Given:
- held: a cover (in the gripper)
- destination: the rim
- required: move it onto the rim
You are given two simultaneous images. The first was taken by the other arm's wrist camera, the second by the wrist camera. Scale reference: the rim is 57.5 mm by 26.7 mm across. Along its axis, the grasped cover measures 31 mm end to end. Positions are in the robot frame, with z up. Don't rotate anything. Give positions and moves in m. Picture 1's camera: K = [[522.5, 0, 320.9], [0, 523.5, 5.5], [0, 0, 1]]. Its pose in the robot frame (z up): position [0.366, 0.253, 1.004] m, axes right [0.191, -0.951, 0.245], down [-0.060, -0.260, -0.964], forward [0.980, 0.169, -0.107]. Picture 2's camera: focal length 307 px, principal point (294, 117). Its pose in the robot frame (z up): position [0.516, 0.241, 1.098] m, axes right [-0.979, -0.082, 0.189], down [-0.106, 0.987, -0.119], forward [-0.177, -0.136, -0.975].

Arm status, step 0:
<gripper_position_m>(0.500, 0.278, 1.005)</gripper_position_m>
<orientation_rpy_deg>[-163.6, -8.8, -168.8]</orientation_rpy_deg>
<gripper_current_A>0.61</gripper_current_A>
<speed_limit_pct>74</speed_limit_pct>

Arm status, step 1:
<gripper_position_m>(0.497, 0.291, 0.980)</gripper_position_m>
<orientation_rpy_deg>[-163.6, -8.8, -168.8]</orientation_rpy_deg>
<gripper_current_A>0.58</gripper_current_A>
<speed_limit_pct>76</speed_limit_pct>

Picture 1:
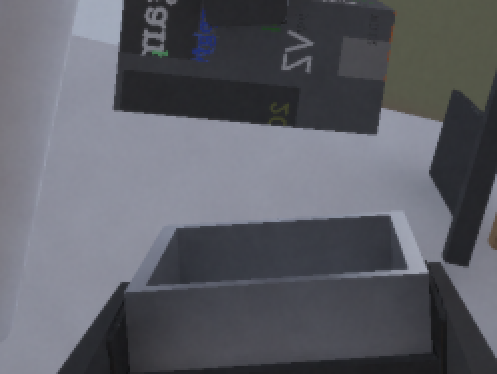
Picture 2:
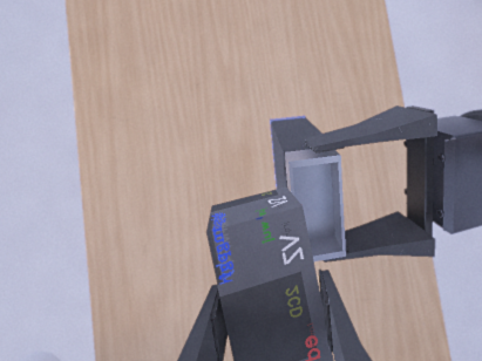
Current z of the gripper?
0.980 m
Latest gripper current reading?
0.58 A
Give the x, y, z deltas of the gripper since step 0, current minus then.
(-0.003, 0.013, -0.025)
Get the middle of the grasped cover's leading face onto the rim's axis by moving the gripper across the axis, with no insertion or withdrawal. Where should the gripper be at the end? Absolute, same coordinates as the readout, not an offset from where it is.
(0.469, 0.277, 0.984)
